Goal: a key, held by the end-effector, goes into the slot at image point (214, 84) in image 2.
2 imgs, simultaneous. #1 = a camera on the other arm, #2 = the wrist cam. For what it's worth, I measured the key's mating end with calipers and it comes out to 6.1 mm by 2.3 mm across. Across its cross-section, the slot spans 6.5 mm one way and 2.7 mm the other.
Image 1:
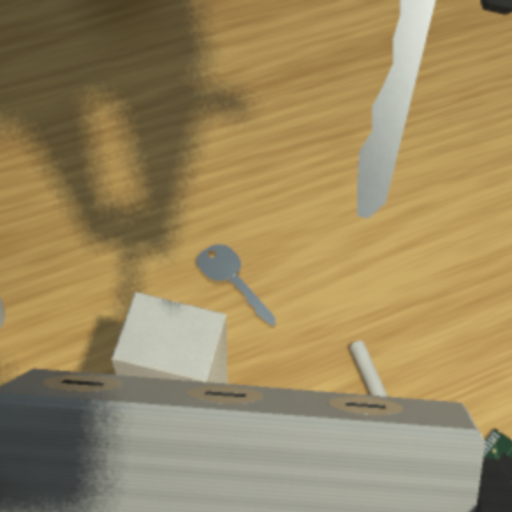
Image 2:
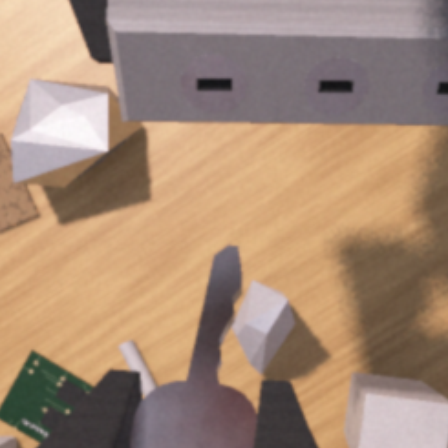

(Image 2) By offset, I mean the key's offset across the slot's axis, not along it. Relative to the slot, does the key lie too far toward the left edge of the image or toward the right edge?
It lies too far toward the right edge.
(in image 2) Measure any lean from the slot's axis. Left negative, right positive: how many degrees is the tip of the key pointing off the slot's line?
9°
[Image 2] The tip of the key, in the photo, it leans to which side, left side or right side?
right
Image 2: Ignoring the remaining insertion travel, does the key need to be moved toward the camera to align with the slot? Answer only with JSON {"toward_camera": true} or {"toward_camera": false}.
{"toward_camera": true}
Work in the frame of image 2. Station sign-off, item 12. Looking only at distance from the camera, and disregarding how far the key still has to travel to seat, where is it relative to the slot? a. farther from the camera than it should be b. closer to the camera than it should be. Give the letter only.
a
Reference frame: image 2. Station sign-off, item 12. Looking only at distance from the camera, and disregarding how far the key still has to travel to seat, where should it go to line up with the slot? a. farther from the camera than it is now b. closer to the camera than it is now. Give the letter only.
b
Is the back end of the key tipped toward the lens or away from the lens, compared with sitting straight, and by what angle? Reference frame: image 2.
Toward the lens, 2°
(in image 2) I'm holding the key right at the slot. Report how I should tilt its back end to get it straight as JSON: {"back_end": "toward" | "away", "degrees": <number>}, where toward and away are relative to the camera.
{"back_end": "away", "degrees": 2}
